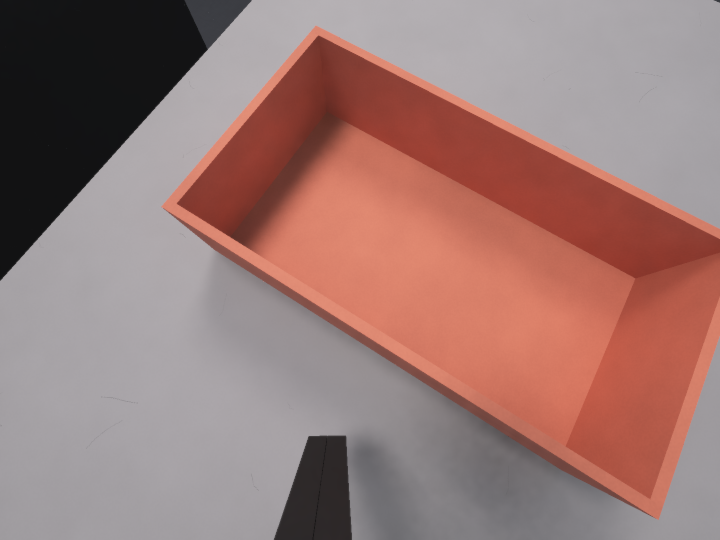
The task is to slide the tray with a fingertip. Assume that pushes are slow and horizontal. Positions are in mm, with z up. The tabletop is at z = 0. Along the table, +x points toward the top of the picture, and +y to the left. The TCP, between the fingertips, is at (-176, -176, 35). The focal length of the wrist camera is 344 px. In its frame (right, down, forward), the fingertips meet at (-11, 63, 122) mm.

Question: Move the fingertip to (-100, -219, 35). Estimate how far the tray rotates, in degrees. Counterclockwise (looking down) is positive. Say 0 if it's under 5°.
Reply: 0

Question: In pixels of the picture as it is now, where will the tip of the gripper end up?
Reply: (438, 245)

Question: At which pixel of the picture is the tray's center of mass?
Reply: (434, 252)

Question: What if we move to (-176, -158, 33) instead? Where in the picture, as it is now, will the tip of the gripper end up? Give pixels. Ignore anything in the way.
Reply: (279, 446)

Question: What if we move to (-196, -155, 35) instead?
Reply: (265, 513)
